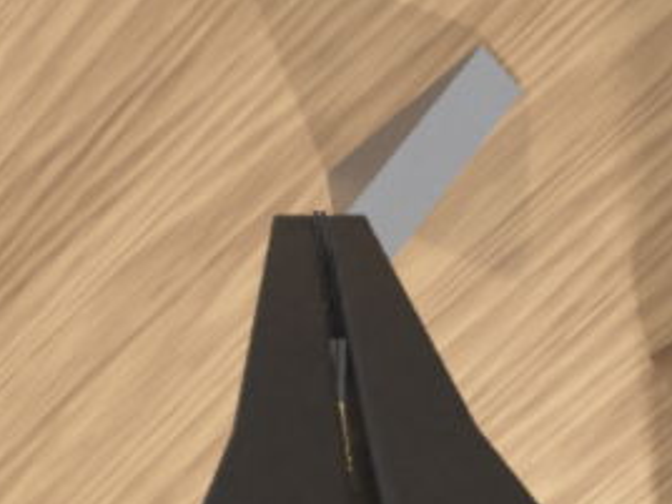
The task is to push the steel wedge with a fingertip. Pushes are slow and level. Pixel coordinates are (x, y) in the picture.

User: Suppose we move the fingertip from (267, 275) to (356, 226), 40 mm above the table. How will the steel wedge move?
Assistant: It slides along with almost no turn.
